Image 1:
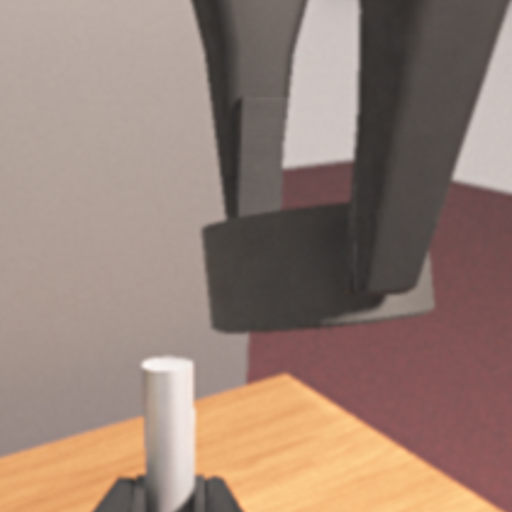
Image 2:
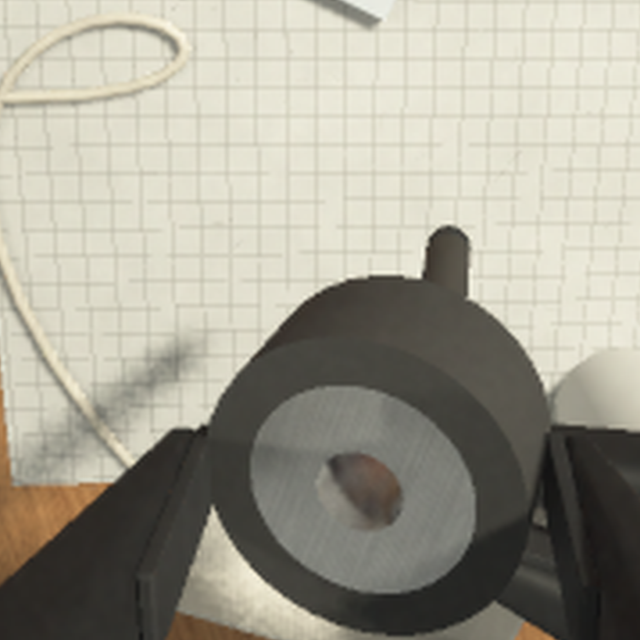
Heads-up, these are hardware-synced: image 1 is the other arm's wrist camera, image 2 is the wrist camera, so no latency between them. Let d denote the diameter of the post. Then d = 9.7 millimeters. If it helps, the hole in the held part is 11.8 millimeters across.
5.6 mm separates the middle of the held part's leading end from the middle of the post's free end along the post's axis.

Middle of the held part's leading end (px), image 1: (319, 320)
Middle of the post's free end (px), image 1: (167, 364)
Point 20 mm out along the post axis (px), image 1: (165, 260)
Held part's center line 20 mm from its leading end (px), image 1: (309, 223)
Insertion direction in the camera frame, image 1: [0.02, 0.98, 0.20]
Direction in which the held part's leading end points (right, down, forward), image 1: [0.11, 0.99, 0.04]
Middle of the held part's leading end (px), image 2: (403, 411)
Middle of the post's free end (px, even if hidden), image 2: (408, 577)
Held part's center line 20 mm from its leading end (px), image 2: (362, 486)
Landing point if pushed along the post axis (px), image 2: (406, 393)
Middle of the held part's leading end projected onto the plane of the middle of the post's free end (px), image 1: (318, 347)

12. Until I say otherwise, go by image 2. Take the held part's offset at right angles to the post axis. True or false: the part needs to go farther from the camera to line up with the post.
True

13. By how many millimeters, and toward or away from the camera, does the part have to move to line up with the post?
32.7 mm away from the camera.

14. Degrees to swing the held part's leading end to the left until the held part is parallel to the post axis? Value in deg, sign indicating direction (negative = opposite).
10

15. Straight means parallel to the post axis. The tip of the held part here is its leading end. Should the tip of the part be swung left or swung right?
It should be swung left.

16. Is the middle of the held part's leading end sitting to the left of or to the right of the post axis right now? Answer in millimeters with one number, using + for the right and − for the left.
-4.5

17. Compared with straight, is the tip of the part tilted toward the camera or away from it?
The tip is tilted 3° toward the camera.

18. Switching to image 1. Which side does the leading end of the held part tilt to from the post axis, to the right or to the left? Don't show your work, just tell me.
Right

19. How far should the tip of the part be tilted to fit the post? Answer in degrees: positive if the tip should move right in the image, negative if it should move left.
-6°

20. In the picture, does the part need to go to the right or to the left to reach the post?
It needs to go to the left.

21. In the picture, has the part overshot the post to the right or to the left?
It has overshot to the right.
